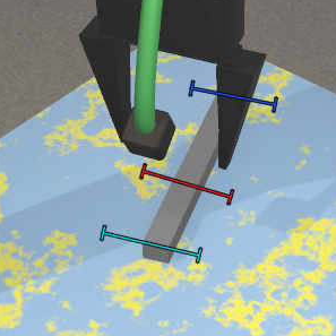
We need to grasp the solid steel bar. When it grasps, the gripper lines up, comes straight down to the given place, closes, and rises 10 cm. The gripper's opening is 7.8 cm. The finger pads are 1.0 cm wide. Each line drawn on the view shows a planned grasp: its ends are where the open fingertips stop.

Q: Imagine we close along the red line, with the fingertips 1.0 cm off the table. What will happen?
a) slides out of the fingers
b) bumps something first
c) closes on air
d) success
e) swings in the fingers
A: d
